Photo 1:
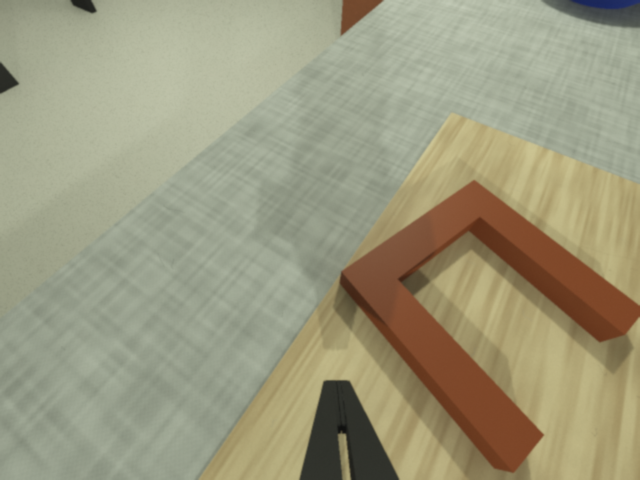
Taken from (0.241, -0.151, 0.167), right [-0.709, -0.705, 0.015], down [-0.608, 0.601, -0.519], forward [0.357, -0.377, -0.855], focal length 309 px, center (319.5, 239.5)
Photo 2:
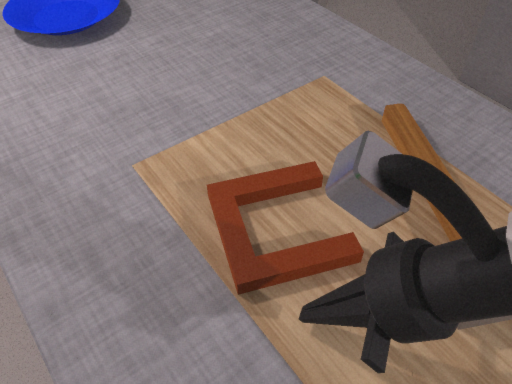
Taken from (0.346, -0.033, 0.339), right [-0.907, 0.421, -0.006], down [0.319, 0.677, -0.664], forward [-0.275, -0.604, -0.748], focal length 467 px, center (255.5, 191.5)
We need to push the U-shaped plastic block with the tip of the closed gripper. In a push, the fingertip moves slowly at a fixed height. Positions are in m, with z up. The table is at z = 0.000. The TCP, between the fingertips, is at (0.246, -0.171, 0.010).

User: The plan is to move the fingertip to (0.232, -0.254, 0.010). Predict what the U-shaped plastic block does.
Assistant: It slides along with almost no turn.
